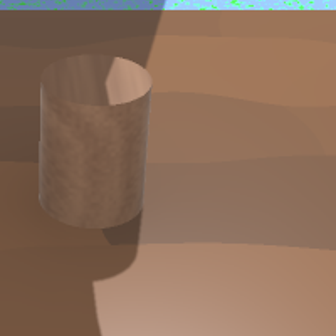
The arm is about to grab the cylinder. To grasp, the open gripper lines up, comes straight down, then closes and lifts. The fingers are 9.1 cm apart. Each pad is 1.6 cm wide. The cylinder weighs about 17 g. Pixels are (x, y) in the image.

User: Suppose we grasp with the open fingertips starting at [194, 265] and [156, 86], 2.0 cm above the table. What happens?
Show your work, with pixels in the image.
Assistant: Way in: clear.
The fingers overlap it by 2.0 cm from their tips.
They only catch its edge, so the first finger pushes it aside.
Answer: A finger catches its edge, and pushes it aside.
